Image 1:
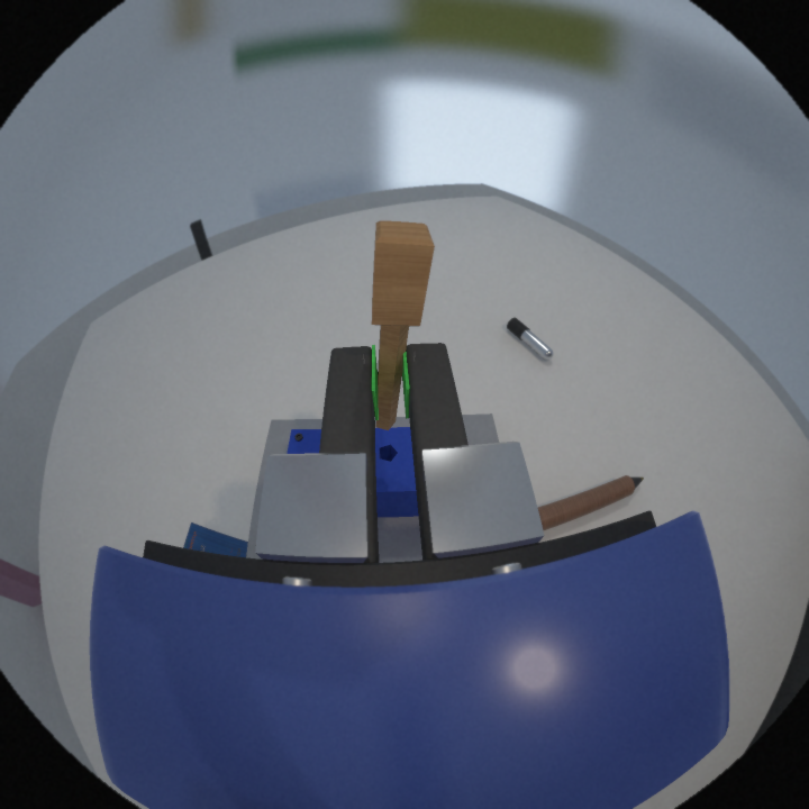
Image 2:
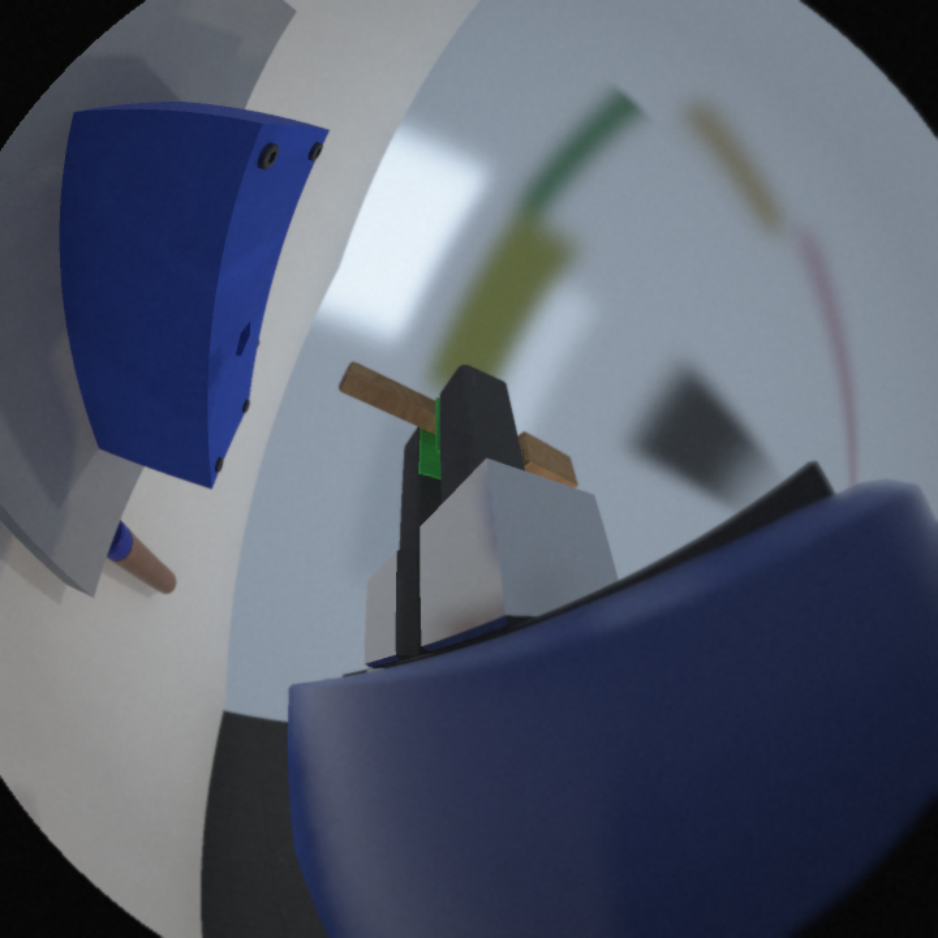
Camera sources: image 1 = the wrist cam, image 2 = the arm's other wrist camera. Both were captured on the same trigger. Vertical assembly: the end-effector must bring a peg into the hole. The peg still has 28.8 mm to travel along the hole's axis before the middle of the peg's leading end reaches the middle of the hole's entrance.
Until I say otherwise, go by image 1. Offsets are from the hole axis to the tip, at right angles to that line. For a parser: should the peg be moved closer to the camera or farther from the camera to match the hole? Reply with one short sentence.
It should be moved farther from the camera.

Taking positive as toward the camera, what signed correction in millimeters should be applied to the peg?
-1 mm

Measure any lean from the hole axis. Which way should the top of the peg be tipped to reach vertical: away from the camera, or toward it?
away
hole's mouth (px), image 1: (387, 452)
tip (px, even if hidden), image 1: (384, 422)
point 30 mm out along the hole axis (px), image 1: (384, 419)
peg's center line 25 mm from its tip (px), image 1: (387, 384)
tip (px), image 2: (343, 376)
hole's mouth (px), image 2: (243, 340)
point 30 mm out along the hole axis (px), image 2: (348, 375)
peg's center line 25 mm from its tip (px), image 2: (425, 414)
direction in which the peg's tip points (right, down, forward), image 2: [-0.80, -0.35, -0.49]
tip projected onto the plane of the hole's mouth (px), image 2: (242, 342)
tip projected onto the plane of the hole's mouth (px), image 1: (387, 454)
